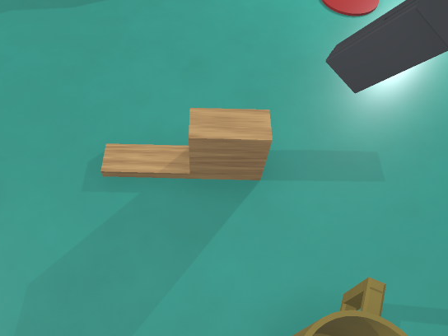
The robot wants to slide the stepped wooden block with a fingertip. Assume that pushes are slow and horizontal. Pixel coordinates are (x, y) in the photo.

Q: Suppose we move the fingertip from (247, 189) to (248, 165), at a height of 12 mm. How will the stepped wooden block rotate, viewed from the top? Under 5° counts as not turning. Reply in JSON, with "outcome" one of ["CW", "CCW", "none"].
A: {"outcome": "CCW"}
